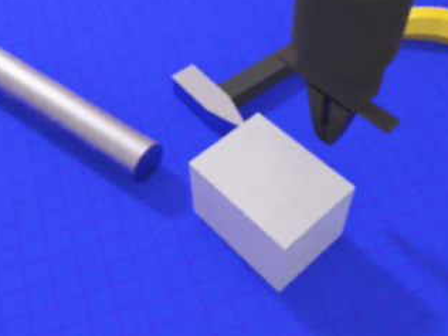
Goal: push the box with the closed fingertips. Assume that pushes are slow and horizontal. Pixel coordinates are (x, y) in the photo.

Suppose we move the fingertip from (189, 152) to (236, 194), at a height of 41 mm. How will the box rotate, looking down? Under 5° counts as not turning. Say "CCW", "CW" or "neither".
CCW
